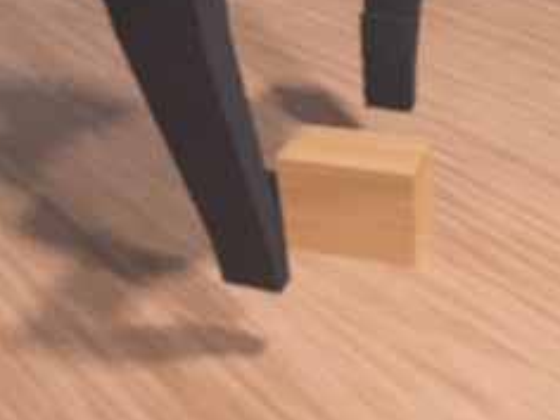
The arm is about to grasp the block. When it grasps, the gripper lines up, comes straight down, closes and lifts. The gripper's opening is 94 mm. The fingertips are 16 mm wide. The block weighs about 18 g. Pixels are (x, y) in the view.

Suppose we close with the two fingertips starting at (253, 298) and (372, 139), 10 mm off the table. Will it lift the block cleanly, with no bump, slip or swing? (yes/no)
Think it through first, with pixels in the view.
Way in: clear.
The fingers overlap it by 23 mm from their tips.
Width at the pads: 21 mm
Once gripped, the pads press on it head-on.
Weight: about 18 g
Center of mass: (357, 195), 13 mm horizontally from the middle of where it's gripped
The pads can hold that.
Answer: yes
